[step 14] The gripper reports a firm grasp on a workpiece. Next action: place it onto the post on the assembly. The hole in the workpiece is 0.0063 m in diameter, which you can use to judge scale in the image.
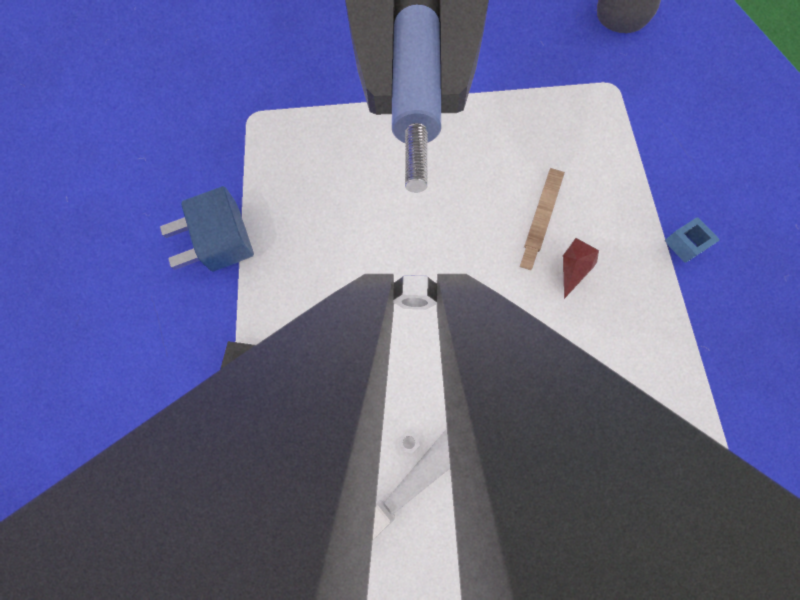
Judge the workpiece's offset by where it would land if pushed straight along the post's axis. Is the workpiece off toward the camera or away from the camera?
away from the camera
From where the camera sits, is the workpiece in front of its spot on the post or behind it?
behind
